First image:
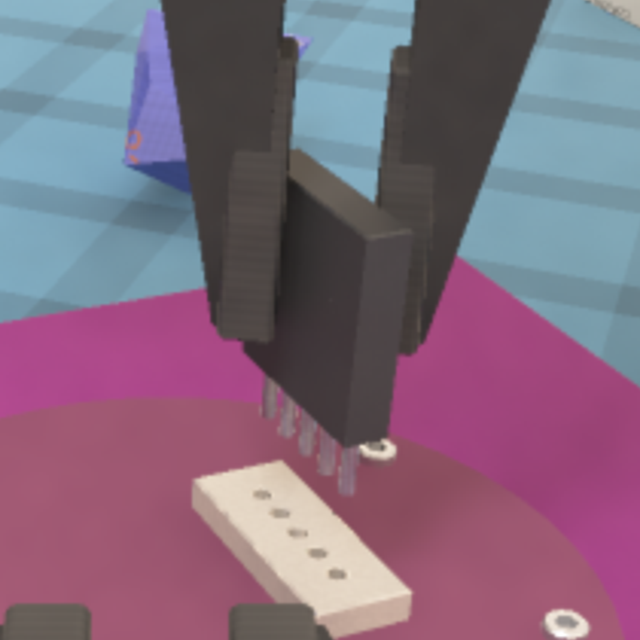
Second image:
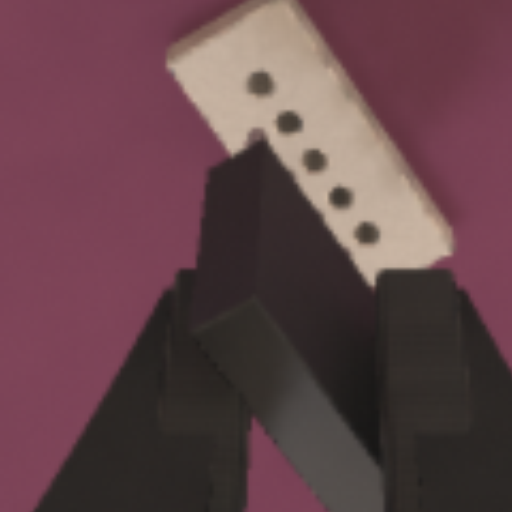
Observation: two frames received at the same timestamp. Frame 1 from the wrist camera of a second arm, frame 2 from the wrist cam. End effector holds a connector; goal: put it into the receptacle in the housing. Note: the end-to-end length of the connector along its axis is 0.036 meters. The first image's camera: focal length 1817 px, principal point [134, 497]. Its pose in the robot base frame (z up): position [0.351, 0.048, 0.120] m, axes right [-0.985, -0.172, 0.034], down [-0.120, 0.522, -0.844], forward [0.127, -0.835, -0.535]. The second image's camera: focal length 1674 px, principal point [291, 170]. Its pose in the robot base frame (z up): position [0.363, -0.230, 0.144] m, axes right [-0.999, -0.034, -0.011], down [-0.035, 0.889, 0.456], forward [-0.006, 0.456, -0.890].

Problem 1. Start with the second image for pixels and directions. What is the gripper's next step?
It's lined up and straight, so guide it straight in.
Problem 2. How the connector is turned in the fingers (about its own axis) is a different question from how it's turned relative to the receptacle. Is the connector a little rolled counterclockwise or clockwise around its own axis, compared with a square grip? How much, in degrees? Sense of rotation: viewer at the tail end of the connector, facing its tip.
32° counterclockwise
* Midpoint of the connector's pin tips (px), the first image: [305, 452]
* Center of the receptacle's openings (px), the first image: [298, 531]
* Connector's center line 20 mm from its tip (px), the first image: [319, 310]
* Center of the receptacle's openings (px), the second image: [314, 161]
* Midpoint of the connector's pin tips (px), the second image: [314, 217]
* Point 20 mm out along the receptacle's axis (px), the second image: [314, 259]
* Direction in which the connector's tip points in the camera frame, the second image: [0.01, -0.46, 0.89]
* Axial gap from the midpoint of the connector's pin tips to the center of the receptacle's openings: 12.1 mm
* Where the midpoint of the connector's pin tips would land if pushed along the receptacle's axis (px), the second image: [314, 161]
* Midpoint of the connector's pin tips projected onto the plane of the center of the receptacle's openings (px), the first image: [298, 531]
